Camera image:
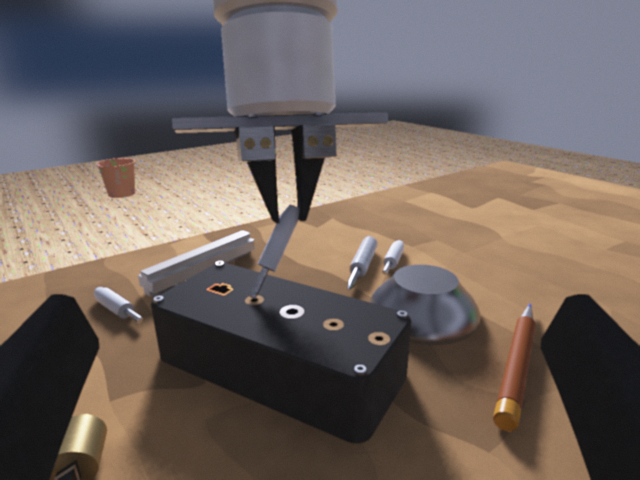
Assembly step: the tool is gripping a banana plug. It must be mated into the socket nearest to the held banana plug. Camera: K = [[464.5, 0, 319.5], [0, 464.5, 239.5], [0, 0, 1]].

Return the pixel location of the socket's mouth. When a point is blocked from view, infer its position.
(254, 300)

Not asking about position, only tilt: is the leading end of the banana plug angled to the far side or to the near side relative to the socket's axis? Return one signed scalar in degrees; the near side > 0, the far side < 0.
31.9

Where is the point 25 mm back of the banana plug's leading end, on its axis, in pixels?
(271, 256)

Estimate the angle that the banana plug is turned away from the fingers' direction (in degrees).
33.8

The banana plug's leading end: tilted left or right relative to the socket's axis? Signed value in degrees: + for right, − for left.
-29.3

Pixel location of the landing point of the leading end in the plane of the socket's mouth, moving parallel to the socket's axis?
(252, 299)

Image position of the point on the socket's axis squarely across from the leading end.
(254, 298)
